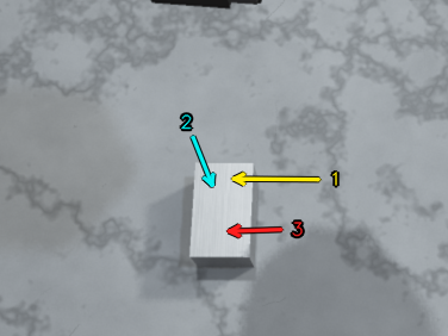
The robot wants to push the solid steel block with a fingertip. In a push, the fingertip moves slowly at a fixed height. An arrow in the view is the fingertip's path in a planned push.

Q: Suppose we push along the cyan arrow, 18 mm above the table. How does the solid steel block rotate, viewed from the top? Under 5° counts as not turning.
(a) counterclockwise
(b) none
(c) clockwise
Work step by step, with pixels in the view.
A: The push goes from [193, 137] to [212, 184].
In the view, it goes mostly down.
The center of mass is at [225, 215].
The push's line passes through the center of mass.
Pushing down, through the center of mass, slides it with almost no turn.
Answer: b
